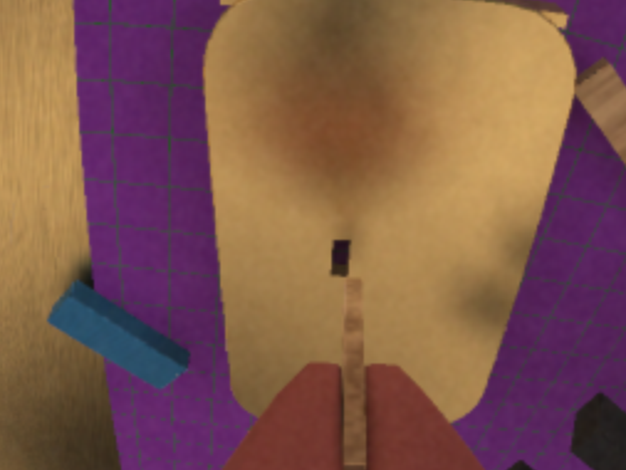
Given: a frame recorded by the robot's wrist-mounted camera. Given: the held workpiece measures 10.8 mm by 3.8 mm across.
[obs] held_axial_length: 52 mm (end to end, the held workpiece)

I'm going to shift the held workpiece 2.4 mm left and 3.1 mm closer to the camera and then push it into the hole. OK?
No. Swing the held workpiece's back end 5.2° farther from the camera, pivoting on its tip. Then make that move, and push it straight in.
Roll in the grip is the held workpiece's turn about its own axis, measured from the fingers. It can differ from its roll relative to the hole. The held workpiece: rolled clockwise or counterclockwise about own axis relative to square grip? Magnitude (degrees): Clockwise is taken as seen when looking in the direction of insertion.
0.1° clockwise
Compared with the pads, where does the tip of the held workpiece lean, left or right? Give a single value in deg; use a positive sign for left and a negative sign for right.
-1.4
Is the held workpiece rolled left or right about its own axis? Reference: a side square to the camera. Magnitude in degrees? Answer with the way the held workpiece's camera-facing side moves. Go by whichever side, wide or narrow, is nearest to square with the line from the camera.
3.8° right
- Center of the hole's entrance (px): (340, 258)
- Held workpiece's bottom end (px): (351, 296)
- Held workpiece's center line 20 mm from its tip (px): (352, 355)
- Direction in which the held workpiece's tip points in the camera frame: [0.05, -0.65, 0.75]
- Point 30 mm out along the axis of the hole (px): (342, 351)
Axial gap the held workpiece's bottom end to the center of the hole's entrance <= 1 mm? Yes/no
No
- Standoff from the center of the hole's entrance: 10.3 mm
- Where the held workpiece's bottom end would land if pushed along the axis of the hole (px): (350, 267)
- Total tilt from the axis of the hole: 5.3°
